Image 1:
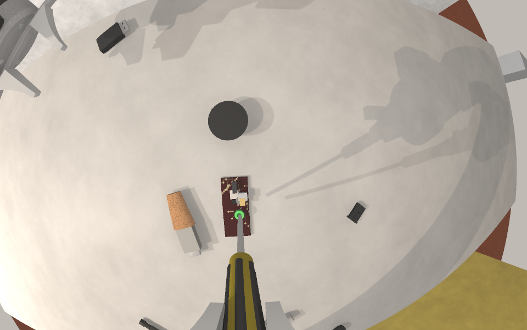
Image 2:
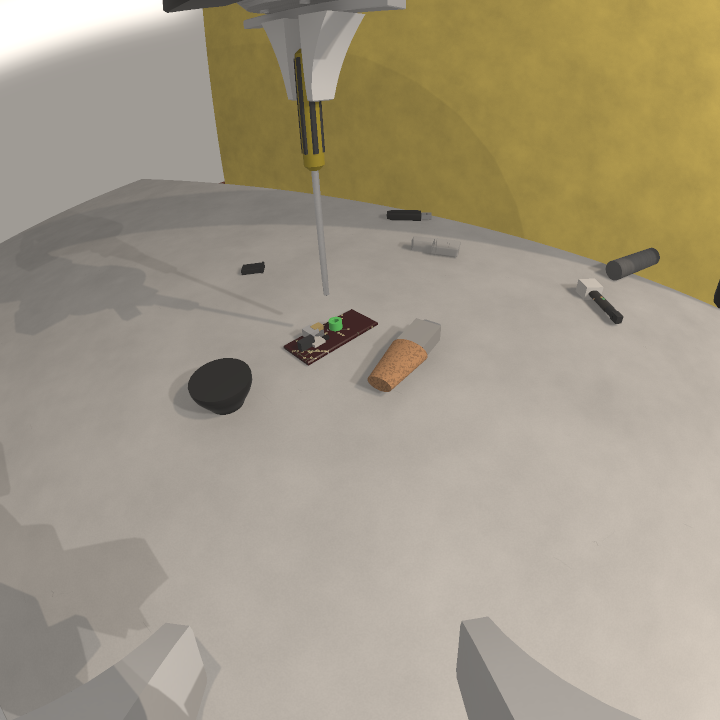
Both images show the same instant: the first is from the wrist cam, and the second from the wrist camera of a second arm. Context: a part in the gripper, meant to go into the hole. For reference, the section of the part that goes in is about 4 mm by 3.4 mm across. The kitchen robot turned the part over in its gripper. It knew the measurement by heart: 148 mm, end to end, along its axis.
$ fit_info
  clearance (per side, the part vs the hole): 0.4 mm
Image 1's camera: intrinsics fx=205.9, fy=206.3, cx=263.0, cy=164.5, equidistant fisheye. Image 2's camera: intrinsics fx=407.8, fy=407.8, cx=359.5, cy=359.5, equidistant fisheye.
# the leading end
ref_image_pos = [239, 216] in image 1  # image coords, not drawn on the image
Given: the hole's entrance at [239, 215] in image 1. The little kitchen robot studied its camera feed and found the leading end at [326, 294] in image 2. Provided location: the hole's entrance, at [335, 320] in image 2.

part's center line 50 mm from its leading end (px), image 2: [319, 219]
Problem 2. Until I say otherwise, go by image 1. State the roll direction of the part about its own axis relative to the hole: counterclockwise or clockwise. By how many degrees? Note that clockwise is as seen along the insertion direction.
Unclear from this view: probably between 21.0° clockwise and 32.0° counterclockwise. A closer look or another angle would help.
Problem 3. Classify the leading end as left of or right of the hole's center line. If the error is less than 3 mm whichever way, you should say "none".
none
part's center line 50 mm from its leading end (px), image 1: [240, 238]
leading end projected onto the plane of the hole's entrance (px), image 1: [239, 210]
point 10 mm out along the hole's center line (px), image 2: [333, 307]
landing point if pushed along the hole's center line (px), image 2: [329, 322]
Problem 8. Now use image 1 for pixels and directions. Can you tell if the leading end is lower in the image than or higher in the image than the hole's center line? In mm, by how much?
higher, 4.4 mm
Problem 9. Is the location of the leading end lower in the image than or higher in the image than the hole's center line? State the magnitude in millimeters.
higher, 4.4 mm
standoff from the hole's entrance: 21.2 mm
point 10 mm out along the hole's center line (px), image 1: [239, 218]
